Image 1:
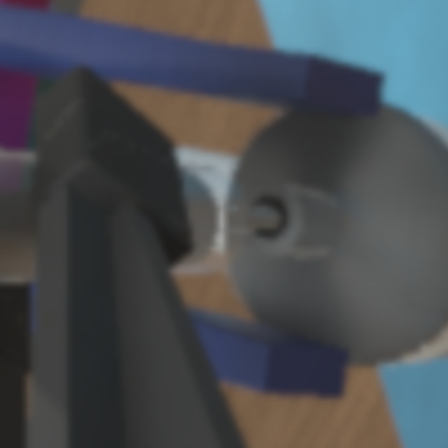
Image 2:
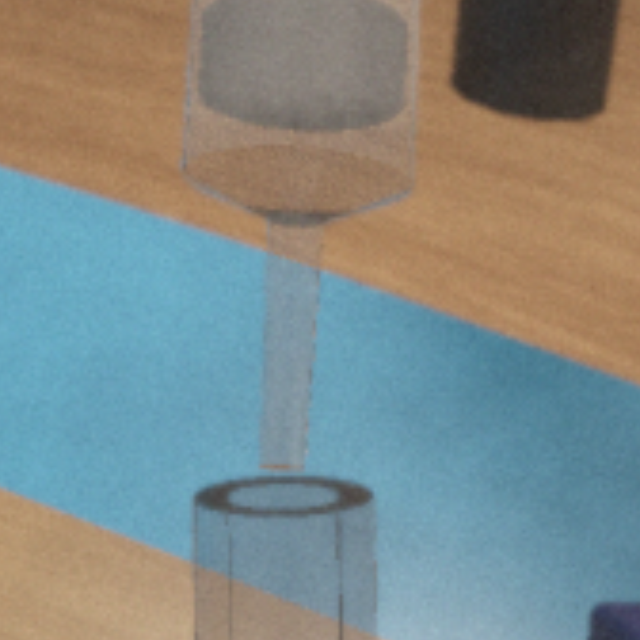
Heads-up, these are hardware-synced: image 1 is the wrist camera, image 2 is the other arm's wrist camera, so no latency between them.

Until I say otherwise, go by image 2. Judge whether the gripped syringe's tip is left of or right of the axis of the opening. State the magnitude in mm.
0.1 mm left

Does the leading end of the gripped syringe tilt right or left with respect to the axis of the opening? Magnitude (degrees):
5 degrees left

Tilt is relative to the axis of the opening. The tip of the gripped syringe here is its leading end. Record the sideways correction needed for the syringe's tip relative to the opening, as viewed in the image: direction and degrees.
Right, 5°

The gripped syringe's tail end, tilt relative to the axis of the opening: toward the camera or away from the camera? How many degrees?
7 degrees toward

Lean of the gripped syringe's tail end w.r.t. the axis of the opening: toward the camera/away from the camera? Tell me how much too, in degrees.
7 degrees toward

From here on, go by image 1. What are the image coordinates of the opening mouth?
x=268, y=217

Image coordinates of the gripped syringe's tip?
x=271, y=219

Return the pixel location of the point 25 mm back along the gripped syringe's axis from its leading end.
x=187, y=218

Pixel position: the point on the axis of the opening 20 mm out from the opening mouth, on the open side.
x=218, y=210

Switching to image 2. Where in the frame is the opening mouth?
x=283, y=497

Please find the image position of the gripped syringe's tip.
x=281, y=467

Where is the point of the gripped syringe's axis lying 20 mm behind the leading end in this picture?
x=296, y=195

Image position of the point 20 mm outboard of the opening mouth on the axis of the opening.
x=275, y=228

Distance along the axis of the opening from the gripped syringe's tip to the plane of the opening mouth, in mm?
2.5 mm

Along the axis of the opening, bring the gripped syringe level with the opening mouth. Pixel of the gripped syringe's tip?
x=282, y=502

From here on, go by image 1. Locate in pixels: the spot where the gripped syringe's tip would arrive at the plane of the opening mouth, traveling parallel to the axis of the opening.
x=277, y=219

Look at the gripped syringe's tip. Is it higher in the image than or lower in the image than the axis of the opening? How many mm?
0.2 mm lower

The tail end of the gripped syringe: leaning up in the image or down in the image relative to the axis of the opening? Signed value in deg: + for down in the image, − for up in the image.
4
